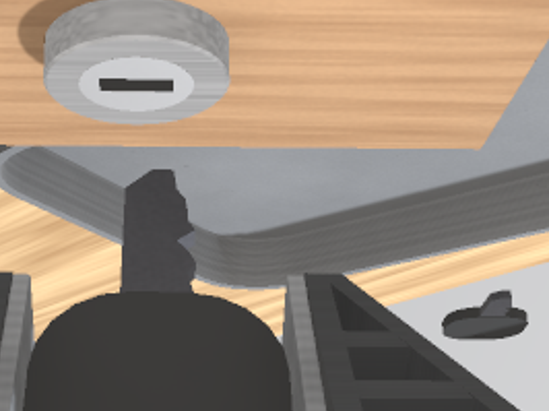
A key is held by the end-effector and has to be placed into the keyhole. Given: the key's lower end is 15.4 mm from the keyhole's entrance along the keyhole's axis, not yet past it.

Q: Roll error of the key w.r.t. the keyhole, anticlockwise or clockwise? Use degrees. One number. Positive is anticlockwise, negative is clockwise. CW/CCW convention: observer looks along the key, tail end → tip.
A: 1

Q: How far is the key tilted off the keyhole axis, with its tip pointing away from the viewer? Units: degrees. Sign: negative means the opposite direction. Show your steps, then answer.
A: If it were straight, the key would be seen about 66° from end-on
It's seen about 46° from end-on
Its tail end leans 66 - 46 = 20° toward the viewer, so its tip points away from the viewer
Answer: 20

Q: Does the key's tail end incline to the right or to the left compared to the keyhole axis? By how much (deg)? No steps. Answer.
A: Left, 1°

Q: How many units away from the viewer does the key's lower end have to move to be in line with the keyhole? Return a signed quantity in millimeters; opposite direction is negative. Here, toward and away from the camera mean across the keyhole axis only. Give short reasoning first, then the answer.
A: Tip at (162, 177), keyhole at (136, 85)
Gap along the axis ≈ 15.4 mm
Pushed straight in, it lands at (163, 61)
Its miss has a component of 23.9 px toward the viewer
Scale that way ≈ 3.87 px/mm
Offset = 23.9 / 3.87 = 6.2 mm
Answer: 6.2

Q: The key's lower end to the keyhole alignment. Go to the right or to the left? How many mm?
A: Left, 3.3 mm

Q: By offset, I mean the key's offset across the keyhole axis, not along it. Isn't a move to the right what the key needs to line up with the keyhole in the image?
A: No
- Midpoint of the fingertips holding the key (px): (157, 318)
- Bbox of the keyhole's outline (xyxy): [99, 78, 173, 91]
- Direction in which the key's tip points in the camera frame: [0.04, -0.74, 0.67]
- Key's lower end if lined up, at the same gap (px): (135, 197)
